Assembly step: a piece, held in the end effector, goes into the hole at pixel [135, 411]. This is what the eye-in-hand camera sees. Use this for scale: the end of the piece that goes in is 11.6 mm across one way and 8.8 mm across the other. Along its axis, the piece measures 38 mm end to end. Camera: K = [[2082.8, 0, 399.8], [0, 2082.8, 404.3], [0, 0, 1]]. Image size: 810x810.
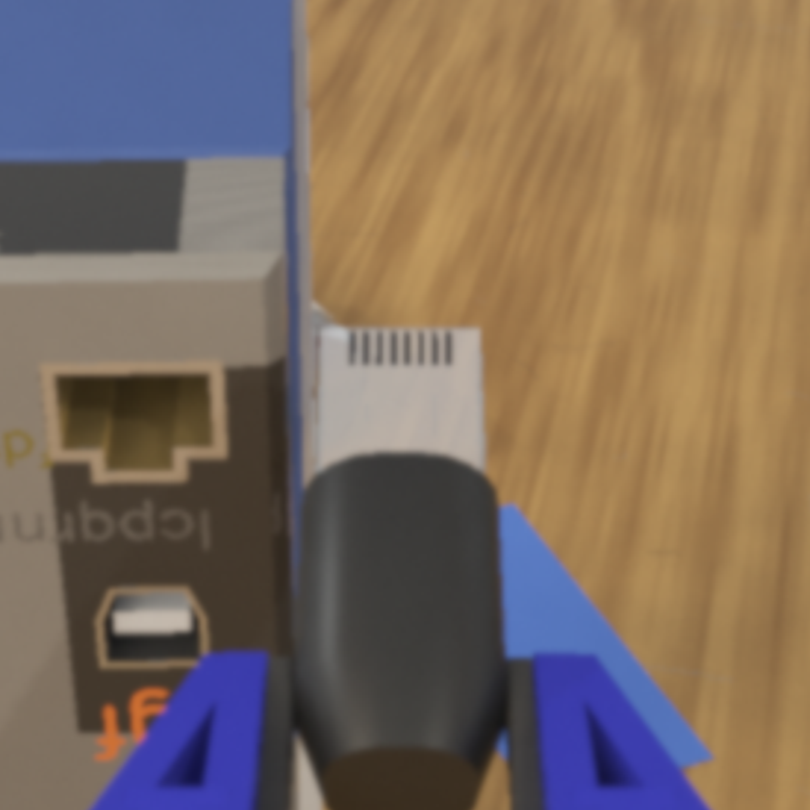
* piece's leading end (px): (400, 358)
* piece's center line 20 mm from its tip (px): (400, 568)
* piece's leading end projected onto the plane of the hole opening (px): (396, 307)

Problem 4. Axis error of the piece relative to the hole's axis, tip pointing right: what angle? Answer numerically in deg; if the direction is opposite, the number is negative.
+1.5

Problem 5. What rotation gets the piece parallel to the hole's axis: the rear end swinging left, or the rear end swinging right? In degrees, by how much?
1.5° right

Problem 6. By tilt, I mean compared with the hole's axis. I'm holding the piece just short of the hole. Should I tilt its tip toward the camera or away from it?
Away from the camera.

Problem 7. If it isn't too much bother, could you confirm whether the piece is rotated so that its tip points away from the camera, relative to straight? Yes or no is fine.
No

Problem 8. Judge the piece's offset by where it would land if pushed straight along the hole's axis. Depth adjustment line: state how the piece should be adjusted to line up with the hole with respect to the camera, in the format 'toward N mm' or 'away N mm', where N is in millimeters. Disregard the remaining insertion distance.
away 10.3 mm

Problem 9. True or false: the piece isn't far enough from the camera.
True

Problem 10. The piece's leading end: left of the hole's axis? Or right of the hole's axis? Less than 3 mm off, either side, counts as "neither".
right

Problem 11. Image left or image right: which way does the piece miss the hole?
Image right
